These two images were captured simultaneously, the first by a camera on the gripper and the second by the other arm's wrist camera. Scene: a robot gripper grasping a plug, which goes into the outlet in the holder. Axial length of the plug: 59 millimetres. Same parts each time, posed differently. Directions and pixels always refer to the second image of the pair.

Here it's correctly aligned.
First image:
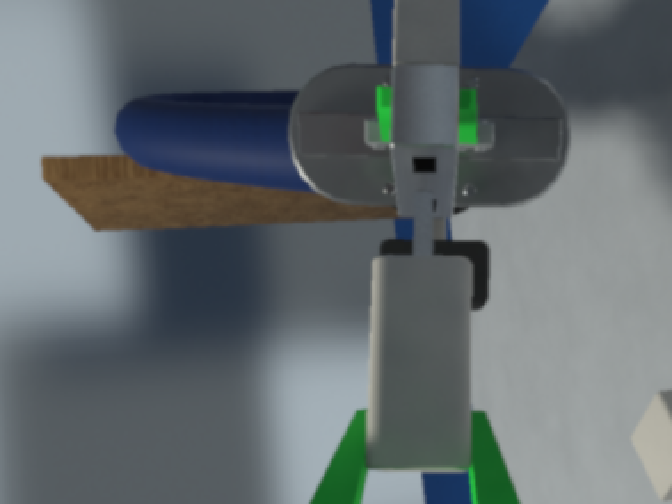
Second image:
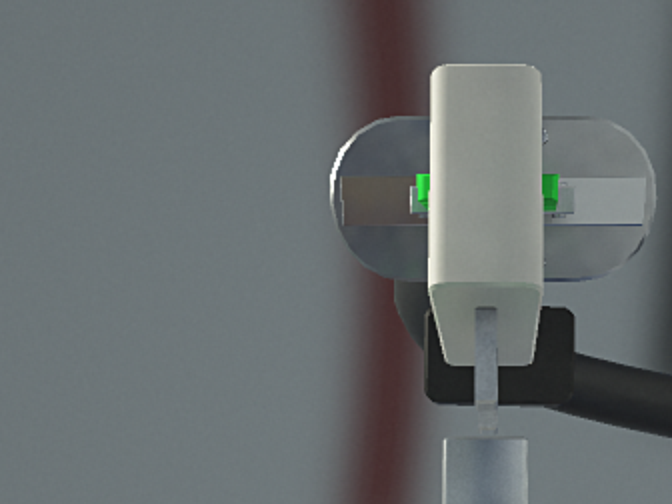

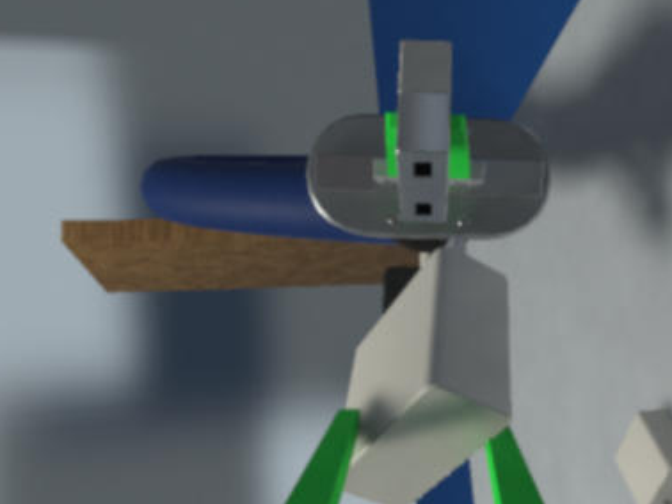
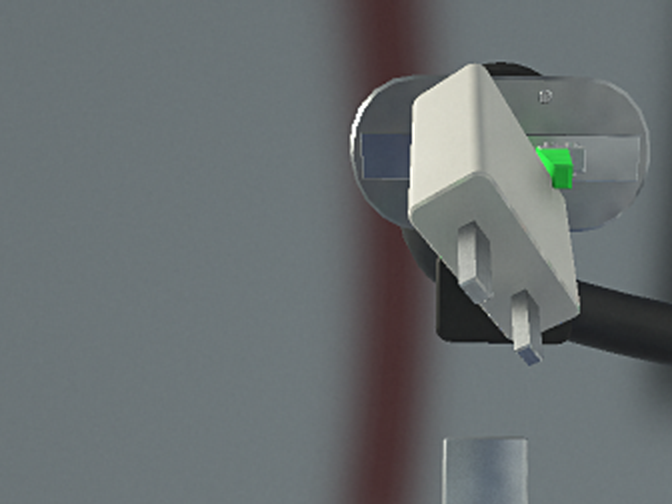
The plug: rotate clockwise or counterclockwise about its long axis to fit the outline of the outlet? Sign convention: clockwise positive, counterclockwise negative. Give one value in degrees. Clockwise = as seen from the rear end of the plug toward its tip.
-30
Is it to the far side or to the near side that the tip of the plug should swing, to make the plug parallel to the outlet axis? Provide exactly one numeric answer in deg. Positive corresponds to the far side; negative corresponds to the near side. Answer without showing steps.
25
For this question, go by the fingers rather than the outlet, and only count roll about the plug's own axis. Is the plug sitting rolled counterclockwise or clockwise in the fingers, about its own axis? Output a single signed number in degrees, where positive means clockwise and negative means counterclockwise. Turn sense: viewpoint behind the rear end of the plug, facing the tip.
31

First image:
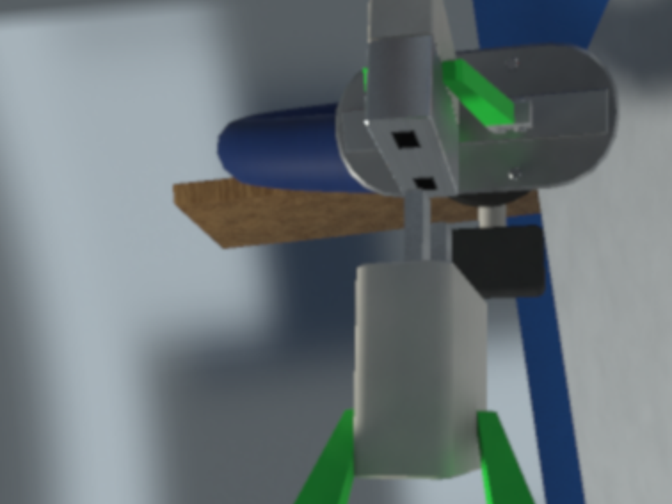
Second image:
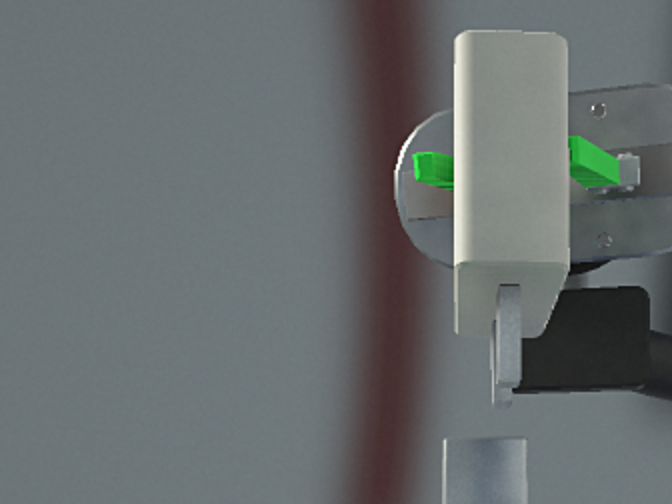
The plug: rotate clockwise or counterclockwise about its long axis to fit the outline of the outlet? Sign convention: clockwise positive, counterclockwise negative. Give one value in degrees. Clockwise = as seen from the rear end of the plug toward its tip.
3
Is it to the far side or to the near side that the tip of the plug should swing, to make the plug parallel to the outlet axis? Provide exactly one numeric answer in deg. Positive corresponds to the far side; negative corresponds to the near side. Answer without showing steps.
-4
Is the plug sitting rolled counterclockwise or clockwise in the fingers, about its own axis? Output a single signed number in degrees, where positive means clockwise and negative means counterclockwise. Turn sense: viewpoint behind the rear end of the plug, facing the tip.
-14

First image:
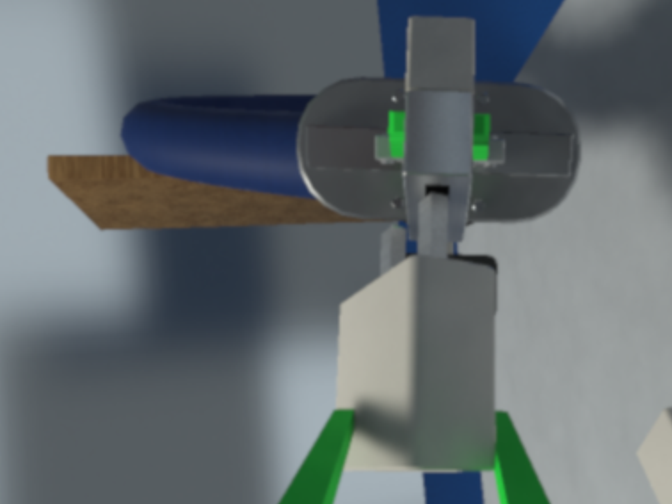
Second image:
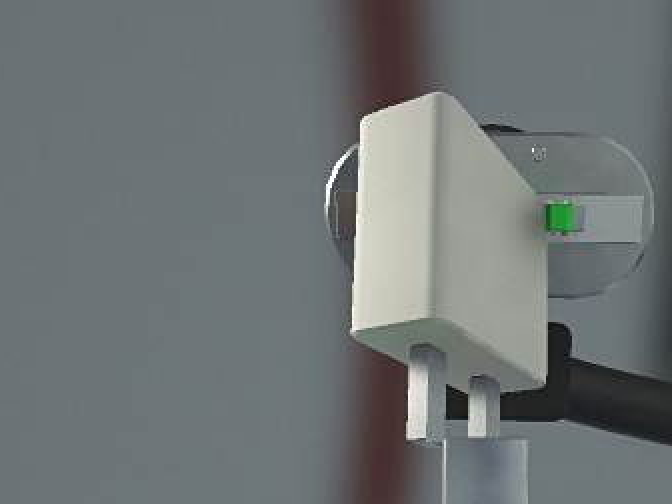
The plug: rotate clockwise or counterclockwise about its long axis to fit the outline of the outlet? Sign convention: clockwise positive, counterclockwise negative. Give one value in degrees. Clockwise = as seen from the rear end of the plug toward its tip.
-27
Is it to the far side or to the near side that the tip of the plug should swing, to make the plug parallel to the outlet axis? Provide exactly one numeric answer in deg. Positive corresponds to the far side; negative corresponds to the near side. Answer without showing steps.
0
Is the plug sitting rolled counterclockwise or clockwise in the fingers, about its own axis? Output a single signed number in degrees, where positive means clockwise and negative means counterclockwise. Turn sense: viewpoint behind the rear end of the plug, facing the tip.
27
